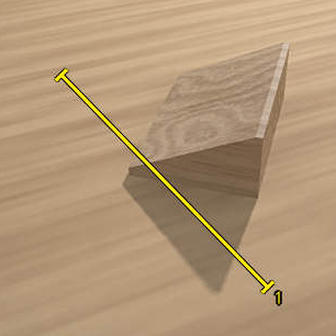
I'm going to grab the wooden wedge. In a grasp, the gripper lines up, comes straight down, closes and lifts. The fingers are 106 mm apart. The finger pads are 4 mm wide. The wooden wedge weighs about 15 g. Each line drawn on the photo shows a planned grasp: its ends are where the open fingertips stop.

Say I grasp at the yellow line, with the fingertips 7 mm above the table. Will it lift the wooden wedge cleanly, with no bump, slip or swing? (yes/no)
no
